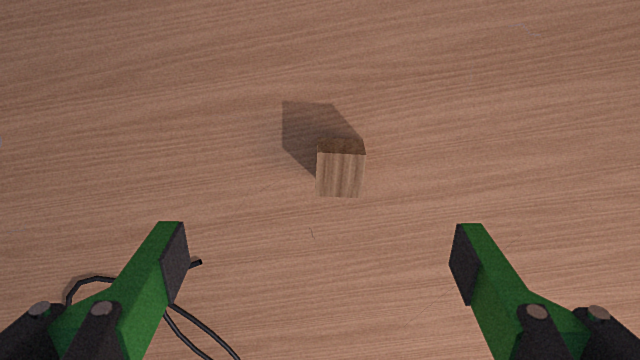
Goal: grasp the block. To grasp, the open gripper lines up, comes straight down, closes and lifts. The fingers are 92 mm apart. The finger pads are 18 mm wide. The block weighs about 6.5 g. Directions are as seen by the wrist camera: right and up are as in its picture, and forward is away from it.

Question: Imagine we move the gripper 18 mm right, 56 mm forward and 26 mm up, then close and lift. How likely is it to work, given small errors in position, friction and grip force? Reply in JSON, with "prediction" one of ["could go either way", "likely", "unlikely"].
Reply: {"prediction": "could go either way"}

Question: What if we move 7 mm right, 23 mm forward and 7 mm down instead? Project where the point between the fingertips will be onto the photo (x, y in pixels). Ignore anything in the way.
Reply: (337, 252)

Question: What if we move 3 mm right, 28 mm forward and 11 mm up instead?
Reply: (326, 207)

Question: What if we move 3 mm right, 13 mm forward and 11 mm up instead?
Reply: (327, 209)

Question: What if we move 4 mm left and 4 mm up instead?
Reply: (307, 232)

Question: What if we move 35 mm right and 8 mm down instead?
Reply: (421, 266)
